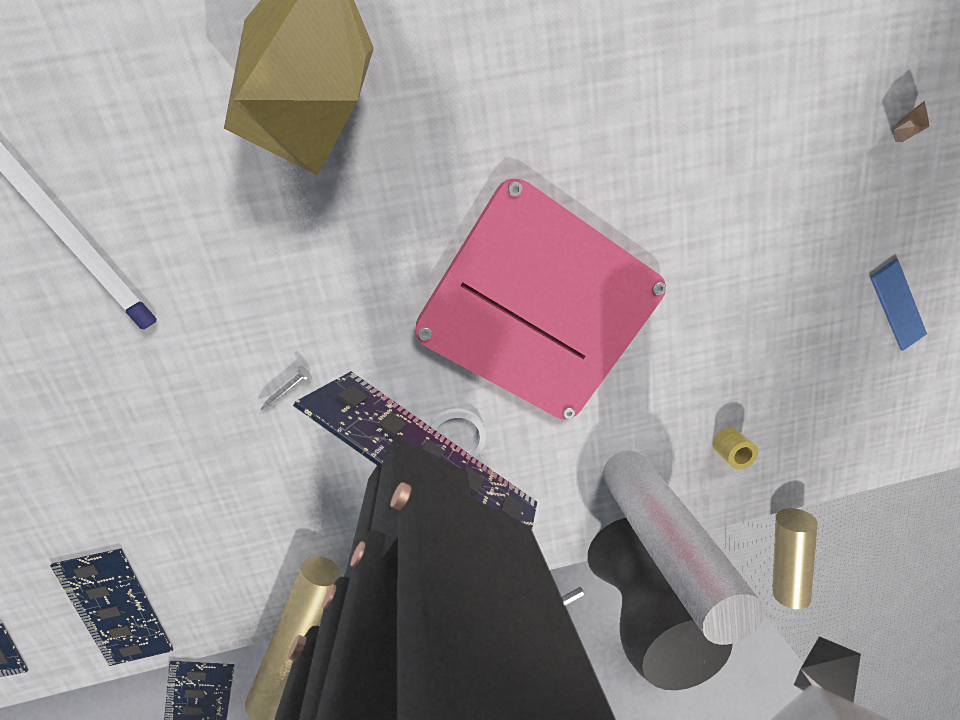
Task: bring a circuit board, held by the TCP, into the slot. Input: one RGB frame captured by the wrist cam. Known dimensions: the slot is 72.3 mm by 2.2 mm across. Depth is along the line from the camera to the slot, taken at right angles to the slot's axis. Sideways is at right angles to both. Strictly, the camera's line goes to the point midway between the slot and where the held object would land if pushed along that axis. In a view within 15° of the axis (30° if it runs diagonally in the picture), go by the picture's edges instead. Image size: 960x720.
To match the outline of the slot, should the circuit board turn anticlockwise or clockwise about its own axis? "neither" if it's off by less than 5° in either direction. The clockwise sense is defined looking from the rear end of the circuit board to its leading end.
neither

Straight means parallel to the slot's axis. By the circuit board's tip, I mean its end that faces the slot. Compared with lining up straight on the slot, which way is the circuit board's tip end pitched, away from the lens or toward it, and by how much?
Away from the lens, 16°

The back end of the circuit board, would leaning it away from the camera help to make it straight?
Yes

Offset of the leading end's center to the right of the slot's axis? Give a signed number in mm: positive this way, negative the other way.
-47

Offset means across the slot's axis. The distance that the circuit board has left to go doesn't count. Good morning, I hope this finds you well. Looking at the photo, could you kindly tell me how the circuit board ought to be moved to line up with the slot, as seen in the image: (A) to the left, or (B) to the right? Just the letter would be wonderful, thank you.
B
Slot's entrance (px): (525, 322)
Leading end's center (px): (442, 437)
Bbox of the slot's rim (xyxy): [461, 282, 584, 358]
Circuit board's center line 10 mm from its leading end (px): (433, 449)
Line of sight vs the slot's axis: 22°
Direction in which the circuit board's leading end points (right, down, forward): [0.19, -0.21, 0.96]
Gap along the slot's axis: 87 mm
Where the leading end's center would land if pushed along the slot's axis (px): (426, 346)
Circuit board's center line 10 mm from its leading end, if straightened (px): (445, 453)
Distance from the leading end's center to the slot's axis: 48 mm
